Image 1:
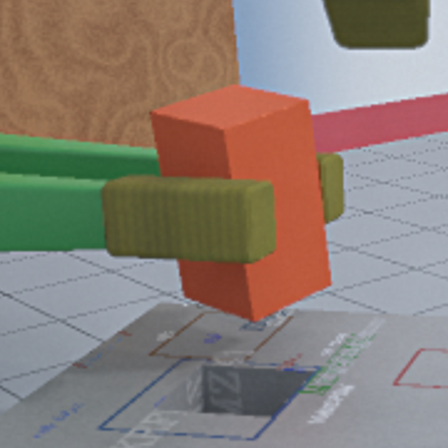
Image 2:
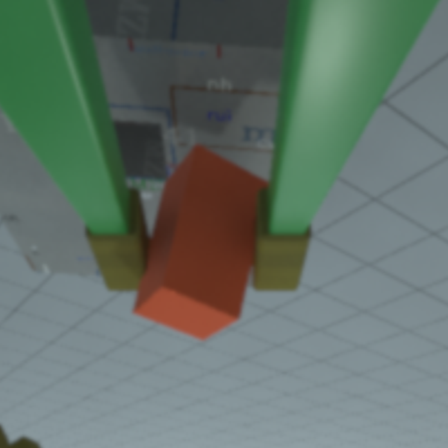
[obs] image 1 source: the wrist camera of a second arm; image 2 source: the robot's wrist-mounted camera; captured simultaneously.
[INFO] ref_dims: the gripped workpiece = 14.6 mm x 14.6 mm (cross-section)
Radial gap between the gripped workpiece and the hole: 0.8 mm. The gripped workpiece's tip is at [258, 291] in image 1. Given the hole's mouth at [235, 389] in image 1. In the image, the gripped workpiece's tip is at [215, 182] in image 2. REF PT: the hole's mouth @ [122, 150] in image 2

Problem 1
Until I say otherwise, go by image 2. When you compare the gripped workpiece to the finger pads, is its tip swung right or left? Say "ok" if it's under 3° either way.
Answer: right
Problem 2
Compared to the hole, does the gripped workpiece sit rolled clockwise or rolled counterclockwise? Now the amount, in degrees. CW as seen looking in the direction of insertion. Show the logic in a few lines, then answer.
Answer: Across its tip, its midline runs from [179, 163] to [249, 199]
Matched to the hole, that would run from [176, 175] to [254, 189]
So it's rolled about 28° clockwise
So: clockwise, 28°
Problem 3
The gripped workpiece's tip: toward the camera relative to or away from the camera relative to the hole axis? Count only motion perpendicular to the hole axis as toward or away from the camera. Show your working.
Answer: Image 2: tip at [215, 182], hole at [122, 150]
Image 1: tip at [258, 291], hole at [235, 389]
Let g be the gap along the axis, d the offset away from image 2's camera, and s the offset to the right in image 2
s ≈ 17.5 mm
In image 2 it looks 1.9 mm out along the axis: 0.82 g + 0.57 d - 0.04 s = 1.9
In image 1 it looks 13.4 mm out along the axis: 0.93 g - 0.19 d + 0.3 s = 13.4
Solving: g = 7.5 mm, d = -6.2 mm
So: toward
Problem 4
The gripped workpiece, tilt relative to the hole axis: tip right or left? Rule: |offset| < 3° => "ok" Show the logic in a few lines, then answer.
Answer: Tip at [215, 182]
20 mm back along its center line: [192, 282]
If it were straight, that would be at [205, 284]
The difference has a component of 13.6 px left
At about 5.66 px/mm, that's 13.6 / 5.66 = 2.4 mm
Its tail end leans asin(2.4 / 20) = 7° that way, so its tip points right
So: right
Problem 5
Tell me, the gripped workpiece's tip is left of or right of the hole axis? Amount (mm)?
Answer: right, 17.5 mm
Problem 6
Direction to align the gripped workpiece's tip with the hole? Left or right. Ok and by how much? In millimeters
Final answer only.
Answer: left, 17.5 mm
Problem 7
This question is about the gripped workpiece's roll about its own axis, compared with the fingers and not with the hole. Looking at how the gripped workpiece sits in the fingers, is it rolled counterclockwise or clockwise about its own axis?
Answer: clockwise
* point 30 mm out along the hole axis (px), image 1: [211, 159]
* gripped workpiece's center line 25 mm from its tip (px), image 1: [231, 117]
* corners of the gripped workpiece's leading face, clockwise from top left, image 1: [183, 298], [262, 263], [332, 285], [254, 323]
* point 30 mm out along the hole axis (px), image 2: [104, 297]
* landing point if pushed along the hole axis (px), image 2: [218, 146]
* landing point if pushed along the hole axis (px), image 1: [263, 341]
